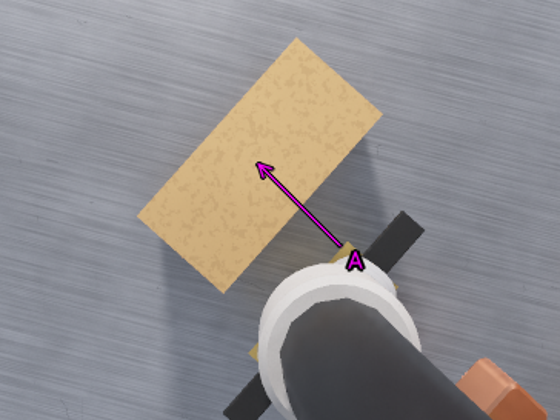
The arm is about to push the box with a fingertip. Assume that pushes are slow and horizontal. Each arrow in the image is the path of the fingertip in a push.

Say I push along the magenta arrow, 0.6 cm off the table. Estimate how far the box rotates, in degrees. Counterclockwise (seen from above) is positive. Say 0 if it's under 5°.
0
